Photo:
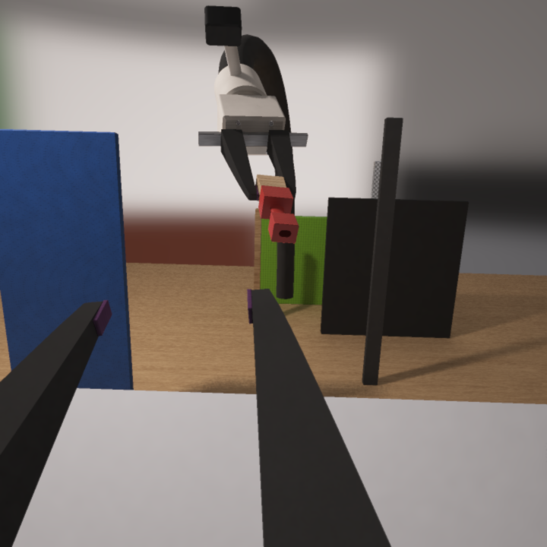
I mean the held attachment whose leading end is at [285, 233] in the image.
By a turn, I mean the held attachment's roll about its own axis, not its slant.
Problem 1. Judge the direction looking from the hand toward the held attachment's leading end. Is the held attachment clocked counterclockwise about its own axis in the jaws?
yes
